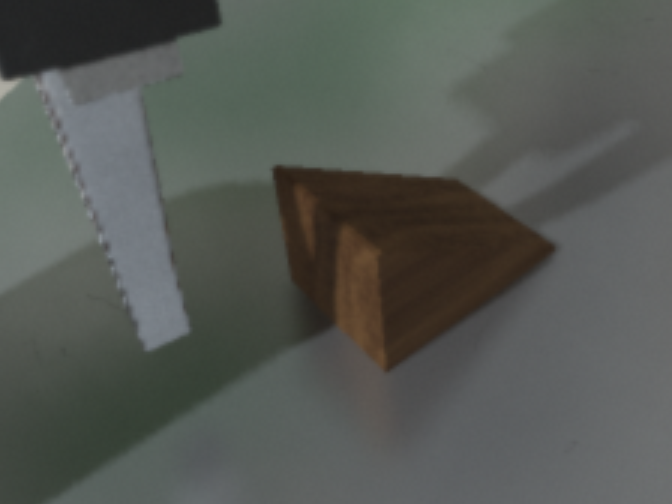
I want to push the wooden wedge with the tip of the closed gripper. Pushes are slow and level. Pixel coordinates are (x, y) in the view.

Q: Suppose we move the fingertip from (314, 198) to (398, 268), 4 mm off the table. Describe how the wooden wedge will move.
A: It slides along with almost no turn.
